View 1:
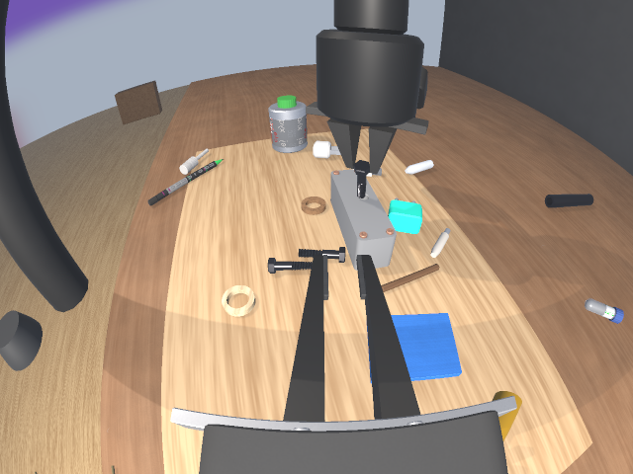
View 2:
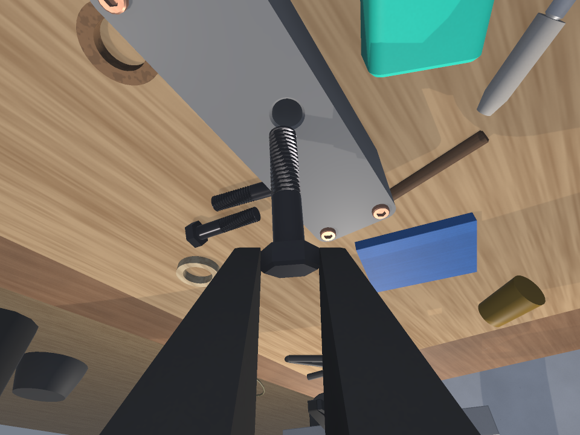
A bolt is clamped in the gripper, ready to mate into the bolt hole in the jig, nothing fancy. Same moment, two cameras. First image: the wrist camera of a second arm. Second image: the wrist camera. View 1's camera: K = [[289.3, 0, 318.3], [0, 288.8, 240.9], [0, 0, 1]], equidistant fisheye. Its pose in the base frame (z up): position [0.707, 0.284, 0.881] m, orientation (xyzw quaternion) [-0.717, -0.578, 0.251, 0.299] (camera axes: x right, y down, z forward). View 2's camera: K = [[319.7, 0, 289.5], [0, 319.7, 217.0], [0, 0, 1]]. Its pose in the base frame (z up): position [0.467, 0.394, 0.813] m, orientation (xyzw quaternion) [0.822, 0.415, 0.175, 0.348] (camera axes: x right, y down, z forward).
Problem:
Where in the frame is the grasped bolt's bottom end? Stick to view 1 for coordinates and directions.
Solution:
(361, 195)
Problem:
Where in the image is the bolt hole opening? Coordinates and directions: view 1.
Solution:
(363, 196)
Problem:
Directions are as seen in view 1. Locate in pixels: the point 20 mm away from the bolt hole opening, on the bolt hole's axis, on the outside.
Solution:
(365, 178)
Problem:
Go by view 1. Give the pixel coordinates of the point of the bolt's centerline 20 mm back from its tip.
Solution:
(361, 181)
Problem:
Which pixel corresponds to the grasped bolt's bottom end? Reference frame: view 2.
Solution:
(282, 134)
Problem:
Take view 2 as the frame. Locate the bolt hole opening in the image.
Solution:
(287, 114)
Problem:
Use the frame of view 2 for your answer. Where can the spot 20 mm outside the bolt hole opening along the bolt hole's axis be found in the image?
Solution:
(286, 155)
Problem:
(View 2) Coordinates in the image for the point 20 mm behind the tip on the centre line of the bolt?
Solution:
(286, 195)
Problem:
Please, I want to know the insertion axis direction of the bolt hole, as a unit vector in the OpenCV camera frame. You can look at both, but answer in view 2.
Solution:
[0.00, -0.72, 0.70]
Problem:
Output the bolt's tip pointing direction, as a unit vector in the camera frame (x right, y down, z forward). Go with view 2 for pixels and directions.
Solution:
[-0.06, -0.91, 0.42]
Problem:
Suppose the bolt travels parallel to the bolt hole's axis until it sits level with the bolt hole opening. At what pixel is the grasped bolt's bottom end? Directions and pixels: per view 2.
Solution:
(282, 127)
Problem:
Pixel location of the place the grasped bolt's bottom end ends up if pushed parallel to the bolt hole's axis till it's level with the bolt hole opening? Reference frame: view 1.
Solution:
(360, 198)
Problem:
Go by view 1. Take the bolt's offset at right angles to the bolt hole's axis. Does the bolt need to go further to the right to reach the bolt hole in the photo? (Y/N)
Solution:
Y
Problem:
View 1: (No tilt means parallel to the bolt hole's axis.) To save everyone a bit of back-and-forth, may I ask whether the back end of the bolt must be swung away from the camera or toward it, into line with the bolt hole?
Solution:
Away
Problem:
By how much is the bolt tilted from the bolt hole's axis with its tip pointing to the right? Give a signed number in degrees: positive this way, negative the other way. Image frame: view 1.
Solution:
+2
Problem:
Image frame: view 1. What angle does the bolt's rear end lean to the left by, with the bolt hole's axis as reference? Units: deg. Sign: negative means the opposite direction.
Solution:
+2
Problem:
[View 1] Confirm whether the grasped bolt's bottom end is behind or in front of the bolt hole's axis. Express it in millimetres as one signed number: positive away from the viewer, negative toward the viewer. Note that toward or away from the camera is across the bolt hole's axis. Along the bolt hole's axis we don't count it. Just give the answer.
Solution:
-3.7
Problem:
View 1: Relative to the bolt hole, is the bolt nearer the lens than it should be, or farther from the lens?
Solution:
Nearer
